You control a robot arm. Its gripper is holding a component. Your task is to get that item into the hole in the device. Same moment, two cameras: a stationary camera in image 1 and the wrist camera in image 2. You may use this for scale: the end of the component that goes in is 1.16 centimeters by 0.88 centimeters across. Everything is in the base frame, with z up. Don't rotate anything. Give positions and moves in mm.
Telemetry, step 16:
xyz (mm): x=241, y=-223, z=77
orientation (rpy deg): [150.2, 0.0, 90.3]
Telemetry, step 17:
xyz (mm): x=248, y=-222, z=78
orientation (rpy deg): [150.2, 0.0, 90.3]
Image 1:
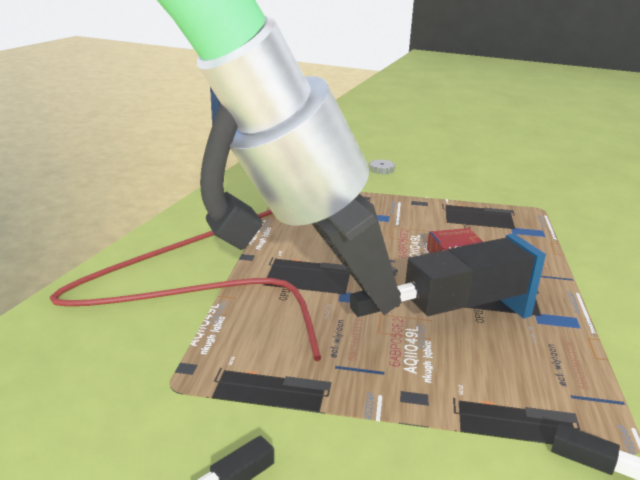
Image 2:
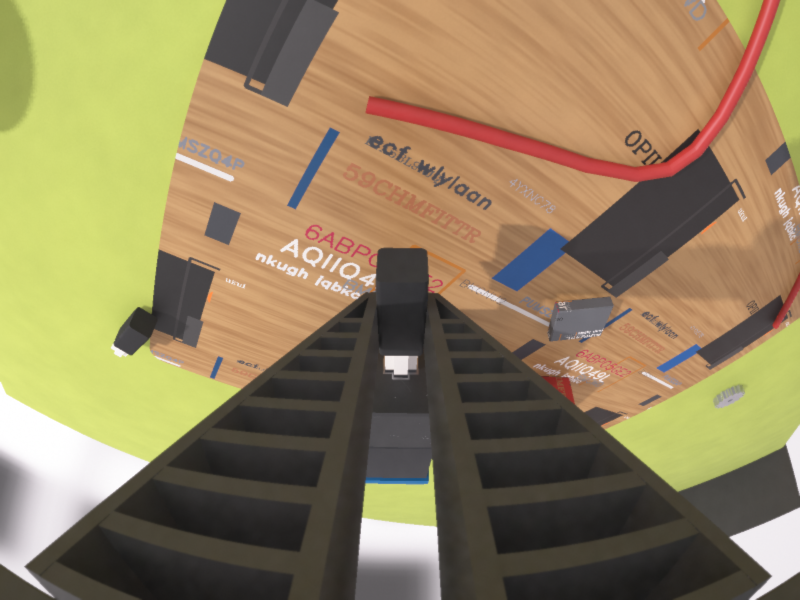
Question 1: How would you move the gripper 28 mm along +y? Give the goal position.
x=248, y=-194, z=78
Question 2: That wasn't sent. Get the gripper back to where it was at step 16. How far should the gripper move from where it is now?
x=-7, y=-1, z=-1
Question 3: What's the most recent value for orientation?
[150.2, 0.0, 90.3]
